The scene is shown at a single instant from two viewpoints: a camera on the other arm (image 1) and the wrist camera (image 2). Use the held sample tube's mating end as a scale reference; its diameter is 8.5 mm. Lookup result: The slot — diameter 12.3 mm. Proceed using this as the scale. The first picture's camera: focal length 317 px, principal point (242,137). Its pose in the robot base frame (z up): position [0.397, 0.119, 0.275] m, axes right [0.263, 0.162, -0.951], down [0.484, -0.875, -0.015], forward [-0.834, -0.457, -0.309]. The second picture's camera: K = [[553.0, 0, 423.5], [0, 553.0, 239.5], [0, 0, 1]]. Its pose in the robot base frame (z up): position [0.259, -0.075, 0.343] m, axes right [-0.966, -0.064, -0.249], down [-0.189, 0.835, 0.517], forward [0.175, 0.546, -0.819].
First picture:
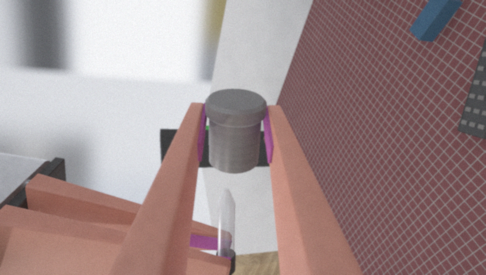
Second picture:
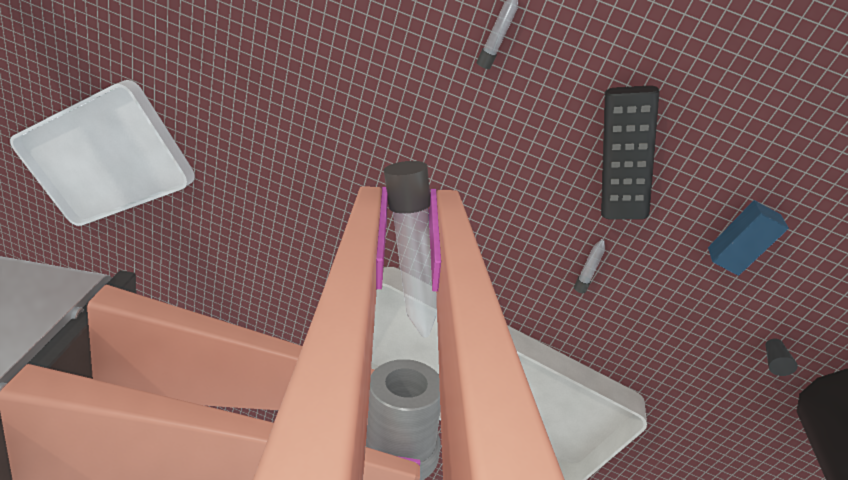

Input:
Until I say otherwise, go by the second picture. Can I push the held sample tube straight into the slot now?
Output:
Not yet. Swing the held sample tube's tail end 11 degrees right, pivoting on its leading end. Move the held sample tube 3.7 mm left and 2.5 mm to the far side. Then slide it straight in.
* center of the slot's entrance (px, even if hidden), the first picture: (233,159)
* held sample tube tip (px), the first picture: (226,188)
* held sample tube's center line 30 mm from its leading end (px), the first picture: (226,241)
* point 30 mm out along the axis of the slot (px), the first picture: (231,211)
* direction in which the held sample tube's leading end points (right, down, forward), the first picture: [0.03, -0.95, -0.32]
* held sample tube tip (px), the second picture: (425,335)
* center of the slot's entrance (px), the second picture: (406,382)
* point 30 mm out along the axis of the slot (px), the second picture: (415,294)
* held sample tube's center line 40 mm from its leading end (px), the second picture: (408,195)
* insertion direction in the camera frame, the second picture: [-0.09, 0.89, 0.45]
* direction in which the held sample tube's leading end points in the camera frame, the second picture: [0.10, 0.90, 0.43]
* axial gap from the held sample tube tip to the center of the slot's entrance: 19.0 mm
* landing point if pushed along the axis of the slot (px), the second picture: (418,389)
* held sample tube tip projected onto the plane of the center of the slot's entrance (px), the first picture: (227,155)
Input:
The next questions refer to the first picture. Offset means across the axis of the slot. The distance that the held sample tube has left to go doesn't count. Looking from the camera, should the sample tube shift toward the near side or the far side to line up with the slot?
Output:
Near side
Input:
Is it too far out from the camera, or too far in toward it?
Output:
Too far out from the camera, 3.6 mm.
